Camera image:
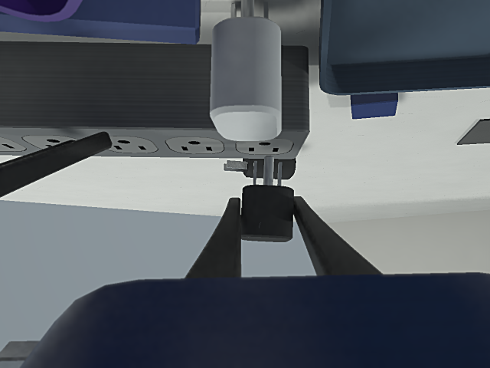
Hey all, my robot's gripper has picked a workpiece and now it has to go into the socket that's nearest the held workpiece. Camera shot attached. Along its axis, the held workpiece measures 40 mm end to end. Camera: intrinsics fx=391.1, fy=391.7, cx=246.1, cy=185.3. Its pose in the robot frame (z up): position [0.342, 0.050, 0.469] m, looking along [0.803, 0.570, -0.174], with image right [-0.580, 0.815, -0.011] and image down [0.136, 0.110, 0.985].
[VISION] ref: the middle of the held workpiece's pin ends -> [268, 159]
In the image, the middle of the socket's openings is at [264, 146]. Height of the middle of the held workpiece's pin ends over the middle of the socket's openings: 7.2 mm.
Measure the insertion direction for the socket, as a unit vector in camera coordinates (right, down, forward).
[0.01, -0.98, 0.17]
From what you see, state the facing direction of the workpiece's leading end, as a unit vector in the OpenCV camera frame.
[0.05, -0.98, 0.20]
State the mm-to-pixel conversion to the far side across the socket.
0.5
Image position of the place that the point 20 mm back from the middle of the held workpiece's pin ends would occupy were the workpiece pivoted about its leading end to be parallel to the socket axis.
[268, 199]
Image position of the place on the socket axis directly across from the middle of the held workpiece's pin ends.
[264, 160]
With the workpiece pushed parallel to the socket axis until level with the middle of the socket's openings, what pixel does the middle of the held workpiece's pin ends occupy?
[268, 145]
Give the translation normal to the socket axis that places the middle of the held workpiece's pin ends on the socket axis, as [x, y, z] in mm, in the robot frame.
[2.9, -0.6, 0.0]
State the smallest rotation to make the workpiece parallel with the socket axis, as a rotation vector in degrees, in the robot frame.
[-3, 0, 0]
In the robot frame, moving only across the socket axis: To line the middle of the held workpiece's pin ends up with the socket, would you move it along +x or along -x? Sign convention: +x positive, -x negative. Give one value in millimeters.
3
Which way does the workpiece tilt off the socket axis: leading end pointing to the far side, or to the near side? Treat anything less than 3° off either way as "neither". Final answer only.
neither
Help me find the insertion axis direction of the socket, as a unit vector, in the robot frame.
[0.00, 0.00, -1.00]
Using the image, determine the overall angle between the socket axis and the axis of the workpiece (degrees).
3
